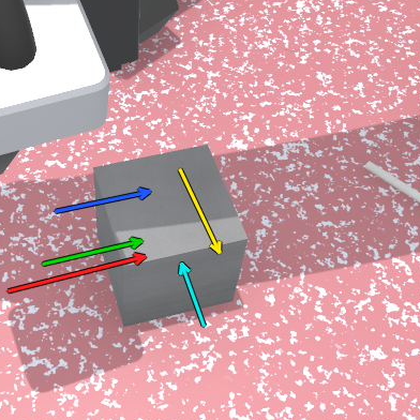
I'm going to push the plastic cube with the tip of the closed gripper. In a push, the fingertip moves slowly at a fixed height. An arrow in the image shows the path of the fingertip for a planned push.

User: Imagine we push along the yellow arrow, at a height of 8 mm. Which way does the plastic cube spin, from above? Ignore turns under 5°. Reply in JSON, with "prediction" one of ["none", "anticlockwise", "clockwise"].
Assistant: {"prediction": "clockwise"}
